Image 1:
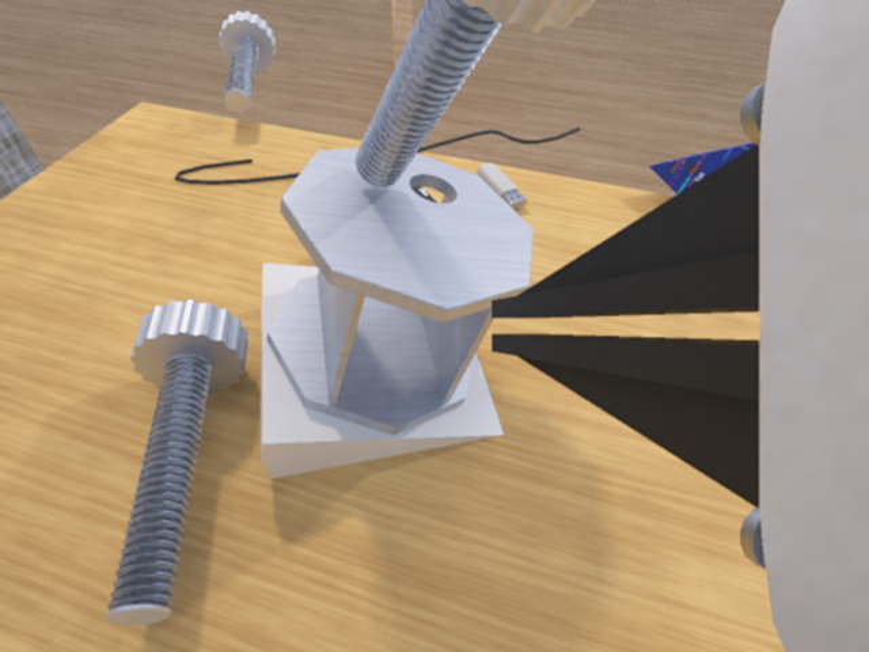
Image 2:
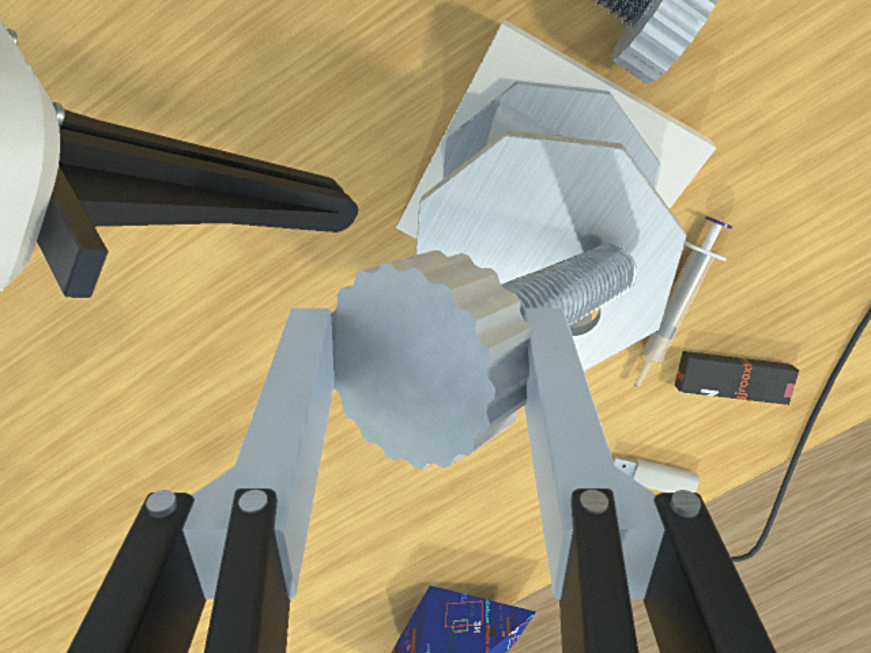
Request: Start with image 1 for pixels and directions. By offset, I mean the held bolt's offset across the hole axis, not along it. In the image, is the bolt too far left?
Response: Yes
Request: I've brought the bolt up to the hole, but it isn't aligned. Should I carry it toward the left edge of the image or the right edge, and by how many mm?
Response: The right edge, 24.1 mm
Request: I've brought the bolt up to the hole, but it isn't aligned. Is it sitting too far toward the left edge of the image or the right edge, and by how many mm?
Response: The left edge, 24.1 mm
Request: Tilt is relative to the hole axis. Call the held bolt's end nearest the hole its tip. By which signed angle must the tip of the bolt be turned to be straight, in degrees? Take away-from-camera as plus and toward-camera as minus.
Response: -28°
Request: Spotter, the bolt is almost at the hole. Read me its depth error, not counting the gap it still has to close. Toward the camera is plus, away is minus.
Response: +8.2 mm
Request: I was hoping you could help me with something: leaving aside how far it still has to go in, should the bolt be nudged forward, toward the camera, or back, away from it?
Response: back
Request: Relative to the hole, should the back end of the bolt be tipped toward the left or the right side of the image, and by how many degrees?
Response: Toward the left side, 10 degrees
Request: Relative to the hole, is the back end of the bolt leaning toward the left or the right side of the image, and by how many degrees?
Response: Toward the right side, 10 degrees
